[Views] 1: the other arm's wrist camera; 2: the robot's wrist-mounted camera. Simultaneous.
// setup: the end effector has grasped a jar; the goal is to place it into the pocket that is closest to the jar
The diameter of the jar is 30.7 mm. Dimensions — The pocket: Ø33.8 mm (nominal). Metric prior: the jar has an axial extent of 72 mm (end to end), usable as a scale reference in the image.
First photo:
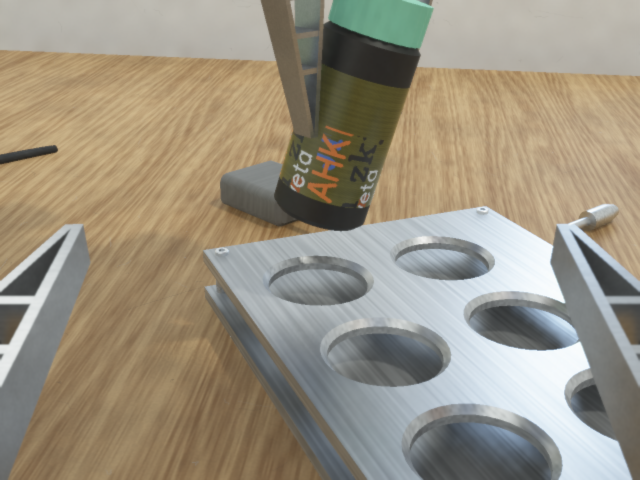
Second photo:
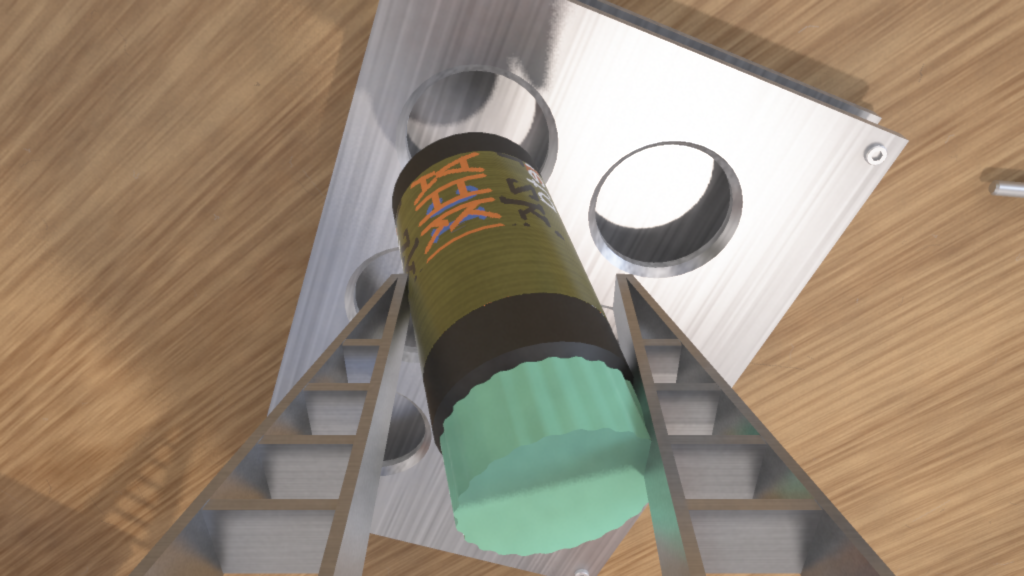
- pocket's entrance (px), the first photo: (318, 279)
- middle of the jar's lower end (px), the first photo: (317, 213)
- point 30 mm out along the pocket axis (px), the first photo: (319, 196)
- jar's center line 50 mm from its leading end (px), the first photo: (364, 64)
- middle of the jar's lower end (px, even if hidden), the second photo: (466, 193)
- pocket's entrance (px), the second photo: (477, 146)
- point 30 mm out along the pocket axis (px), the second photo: (471, 204)
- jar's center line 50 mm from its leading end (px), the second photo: (523, 376)
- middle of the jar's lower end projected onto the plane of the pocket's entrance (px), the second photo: (472, 147)
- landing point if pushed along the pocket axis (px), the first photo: (316, 280)
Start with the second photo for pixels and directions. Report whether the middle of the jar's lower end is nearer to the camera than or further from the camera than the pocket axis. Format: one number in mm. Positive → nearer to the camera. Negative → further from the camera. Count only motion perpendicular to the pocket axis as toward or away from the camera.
-0.5
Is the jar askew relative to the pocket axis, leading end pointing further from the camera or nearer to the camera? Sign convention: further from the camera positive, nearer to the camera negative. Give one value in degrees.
-7
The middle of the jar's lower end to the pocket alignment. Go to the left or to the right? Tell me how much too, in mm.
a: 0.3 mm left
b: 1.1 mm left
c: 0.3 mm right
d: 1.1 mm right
d
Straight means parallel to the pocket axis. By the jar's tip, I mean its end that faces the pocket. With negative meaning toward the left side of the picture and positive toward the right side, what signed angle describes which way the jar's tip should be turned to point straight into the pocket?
+14°
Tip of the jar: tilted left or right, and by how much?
Left by 14°
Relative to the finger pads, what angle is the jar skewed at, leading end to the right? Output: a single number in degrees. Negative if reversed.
-13
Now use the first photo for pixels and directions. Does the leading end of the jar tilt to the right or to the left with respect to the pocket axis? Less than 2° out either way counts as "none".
left
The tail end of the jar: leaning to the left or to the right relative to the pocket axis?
right
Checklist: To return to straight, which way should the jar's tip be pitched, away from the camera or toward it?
The tip should be pitched 3° away from the camera.
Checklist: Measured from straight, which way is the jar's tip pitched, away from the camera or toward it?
The tip is pitched 3° toward the camera.
